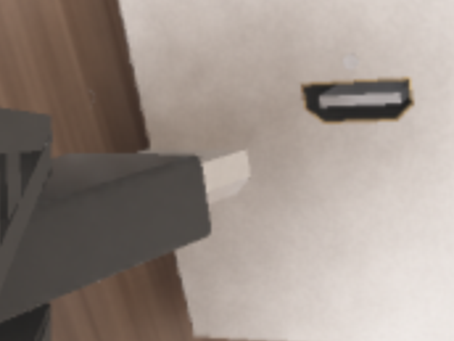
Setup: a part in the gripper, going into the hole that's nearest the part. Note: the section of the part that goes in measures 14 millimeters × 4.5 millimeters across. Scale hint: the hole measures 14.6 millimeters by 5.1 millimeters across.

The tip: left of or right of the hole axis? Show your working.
Tip at (200, 169), hole at (357, 101)
Gap along the axis ≈ 30.9 mm
Pushed straight in, it lands at (315, 91)
Its miss has a component of 42.7 px left
Scale that way ≈ 7.26 px/mm
Offset = 42.7 / 7.26 = 5.9 mm
=> left
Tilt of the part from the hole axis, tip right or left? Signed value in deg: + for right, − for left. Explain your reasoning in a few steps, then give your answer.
Tip at (200, 169)
20 mm back along its center line: (43, 222)
If it were straight, that would be at (88, 249)
The difference has a component of 49.1 px left
At about 9.34 px/mm, that's 49.1 / 9.34 = 5.3 mm
Its rear end leans asin(5.3 / 20) = 15° that way, so its tip points right
=> +15
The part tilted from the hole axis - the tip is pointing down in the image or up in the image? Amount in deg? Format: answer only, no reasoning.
4° down
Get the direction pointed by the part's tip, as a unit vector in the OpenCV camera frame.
[0.63, -0.33, 0.70]
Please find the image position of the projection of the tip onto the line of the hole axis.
(252, 184)
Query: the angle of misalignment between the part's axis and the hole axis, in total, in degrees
16
